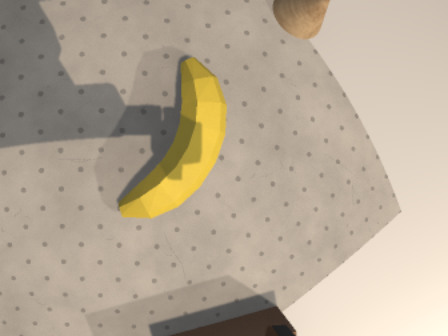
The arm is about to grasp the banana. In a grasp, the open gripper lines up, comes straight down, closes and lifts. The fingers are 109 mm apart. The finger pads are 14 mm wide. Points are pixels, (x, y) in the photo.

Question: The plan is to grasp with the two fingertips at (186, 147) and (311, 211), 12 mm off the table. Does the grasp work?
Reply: No.
